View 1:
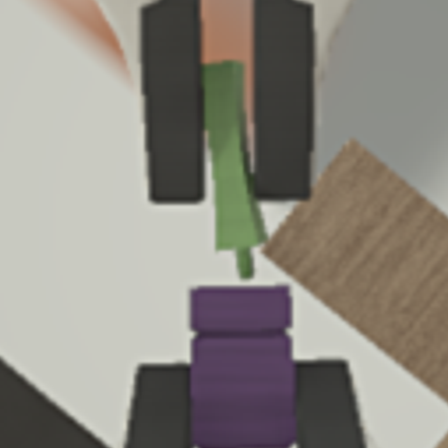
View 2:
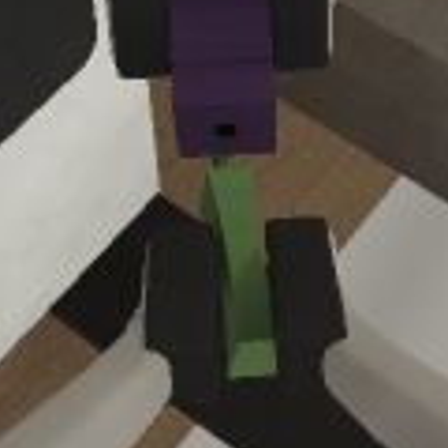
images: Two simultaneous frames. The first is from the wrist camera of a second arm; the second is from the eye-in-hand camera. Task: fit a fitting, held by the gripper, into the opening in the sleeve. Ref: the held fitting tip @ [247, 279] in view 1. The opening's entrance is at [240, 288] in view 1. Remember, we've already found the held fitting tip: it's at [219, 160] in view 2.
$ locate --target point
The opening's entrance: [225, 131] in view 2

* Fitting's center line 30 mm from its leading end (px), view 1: [221, 90]
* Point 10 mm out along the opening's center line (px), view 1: [238, 223]
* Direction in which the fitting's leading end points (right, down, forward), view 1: [0.13, 0.99, 0.07]
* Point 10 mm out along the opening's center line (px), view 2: [228, 192]
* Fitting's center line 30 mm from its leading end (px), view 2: [252, 332]
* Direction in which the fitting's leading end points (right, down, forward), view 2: [-0.19, -0.74, 0.64]
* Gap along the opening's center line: 2 mm
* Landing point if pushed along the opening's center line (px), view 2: [218, 149]
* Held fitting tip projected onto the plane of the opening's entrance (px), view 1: [247, 290]

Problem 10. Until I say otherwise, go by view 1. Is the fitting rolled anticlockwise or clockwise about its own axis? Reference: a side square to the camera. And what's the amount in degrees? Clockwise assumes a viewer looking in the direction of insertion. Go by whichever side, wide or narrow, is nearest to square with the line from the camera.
Hard to tell from this view: probably between 29.0 deg clockwise and 39.0 deg anticlockwise. A closer look or another angle would help.

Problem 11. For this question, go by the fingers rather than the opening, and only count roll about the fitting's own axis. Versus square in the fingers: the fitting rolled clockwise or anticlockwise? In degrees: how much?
Unclear from this view: somewhere between 40.0 deg clockwise and 28.0 deg anticlockwise. A closer look or another angle would help.

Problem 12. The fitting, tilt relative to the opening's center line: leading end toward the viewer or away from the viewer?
Away

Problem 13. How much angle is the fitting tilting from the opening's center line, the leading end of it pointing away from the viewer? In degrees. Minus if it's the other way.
9.9

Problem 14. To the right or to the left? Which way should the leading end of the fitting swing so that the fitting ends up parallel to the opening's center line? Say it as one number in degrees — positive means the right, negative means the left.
-6.7

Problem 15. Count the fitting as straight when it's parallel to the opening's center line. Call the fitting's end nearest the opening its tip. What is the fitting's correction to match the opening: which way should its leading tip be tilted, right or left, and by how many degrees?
Left, 6.7 degrees

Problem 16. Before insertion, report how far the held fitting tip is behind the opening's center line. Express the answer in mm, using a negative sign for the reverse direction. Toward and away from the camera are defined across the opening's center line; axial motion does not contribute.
6

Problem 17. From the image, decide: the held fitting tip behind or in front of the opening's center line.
Behind

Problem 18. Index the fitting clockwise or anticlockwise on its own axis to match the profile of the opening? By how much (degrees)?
Can't tell exactly from this view: probably between 42.0 deg clockwise and 26.0 deg anticlockwise. I'd look again from closer, or from another side.

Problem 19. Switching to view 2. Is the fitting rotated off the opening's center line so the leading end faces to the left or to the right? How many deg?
Left, 6.6 deg

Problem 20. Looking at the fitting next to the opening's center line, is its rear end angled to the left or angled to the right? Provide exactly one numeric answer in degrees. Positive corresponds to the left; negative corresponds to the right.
-6.6

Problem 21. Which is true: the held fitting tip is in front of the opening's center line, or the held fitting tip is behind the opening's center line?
Behind

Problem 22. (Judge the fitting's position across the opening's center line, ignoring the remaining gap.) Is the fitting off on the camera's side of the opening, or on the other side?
the other side
